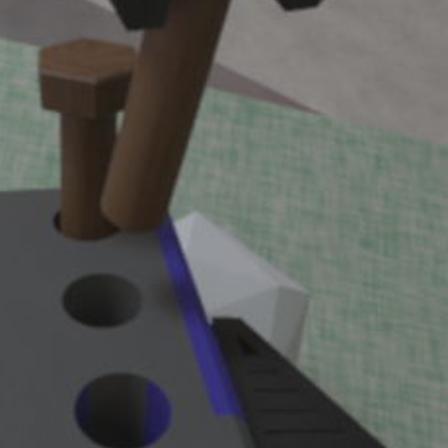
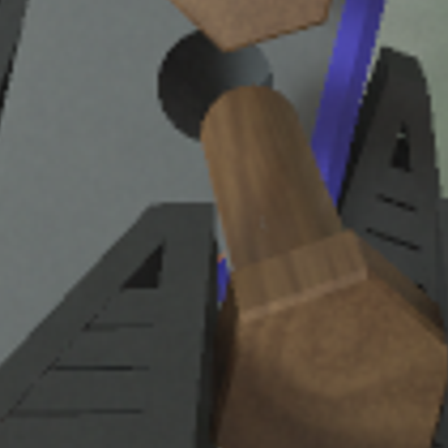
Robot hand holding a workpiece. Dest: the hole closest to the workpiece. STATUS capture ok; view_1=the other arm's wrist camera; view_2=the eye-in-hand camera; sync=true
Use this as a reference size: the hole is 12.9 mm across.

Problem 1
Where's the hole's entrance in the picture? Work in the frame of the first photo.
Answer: (102, 299)
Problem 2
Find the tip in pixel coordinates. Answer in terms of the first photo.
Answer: (131, 217)
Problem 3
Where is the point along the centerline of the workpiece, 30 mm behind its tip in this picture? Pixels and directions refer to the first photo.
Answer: (181, 37)
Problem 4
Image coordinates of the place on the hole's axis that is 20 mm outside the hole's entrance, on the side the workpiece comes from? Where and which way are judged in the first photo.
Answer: (104, 191)
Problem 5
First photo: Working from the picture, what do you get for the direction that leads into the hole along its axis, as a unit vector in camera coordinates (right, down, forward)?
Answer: [-0.01, 0.90, 0.43]
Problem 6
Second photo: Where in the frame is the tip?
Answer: (249, 127)
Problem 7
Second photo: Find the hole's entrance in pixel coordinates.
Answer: (215, 85)
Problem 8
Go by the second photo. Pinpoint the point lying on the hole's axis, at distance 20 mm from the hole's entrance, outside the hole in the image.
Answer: (202, 141)
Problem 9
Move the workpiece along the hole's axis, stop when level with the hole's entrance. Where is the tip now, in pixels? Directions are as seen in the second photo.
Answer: (254, 88)
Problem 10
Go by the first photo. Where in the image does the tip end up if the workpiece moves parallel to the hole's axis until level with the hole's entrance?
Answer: (128, 294)
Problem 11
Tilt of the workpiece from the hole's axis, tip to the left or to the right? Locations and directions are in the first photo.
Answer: Left
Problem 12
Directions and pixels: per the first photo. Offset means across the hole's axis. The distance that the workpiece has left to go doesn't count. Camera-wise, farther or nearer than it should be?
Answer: Farther
